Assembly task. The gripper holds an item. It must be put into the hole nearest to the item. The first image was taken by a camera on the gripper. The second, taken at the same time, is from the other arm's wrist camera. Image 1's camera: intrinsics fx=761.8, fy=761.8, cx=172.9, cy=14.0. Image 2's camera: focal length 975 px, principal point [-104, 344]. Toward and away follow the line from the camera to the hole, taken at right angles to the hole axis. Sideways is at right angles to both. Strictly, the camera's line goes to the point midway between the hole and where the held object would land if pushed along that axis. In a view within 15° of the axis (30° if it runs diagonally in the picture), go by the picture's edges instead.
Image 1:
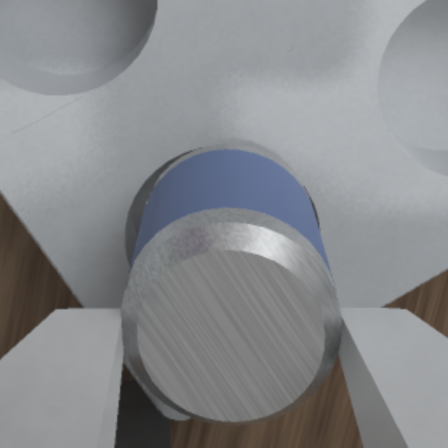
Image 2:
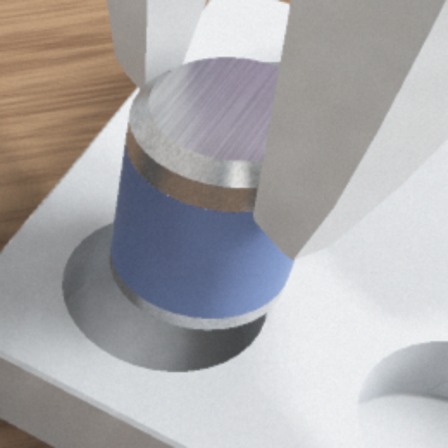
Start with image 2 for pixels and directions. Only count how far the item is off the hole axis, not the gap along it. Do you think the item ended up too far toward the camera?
No
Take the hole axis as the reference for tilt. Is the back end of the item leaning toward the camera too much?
No
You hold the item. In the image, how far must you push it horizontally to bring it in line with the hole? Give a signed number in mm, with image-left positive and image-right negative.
+3 mm
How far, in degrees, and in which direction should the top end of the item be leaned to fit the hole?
2.3° to the right
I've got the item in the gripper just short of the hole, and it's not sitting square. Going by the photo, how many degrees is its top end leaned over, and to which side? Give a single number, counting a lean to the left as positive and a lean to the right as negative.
2.3°
